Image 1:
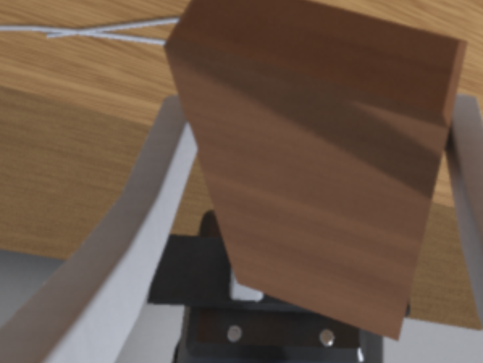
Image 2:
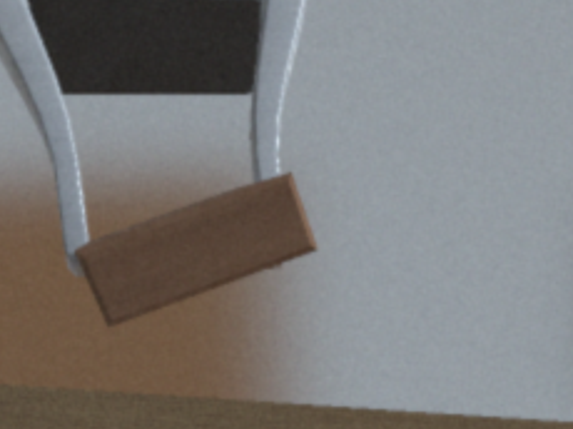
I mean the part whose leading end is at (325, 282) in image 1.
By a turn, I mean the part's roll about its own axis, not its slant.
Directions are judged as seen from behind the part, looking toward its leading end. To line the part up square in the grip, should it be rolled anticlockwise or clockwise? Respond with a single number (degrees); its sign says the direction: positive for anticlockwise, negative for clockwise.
+17

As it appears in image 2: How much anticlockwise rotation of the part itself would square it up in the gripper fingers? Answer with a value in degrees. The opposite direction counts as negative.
-17

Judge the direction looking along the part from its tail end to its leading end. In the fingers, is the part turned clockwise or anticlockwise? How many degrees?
17° clockwise

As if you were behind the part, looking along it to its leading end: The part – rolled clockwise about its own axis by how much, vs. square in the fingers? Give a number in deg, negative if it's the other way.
+17
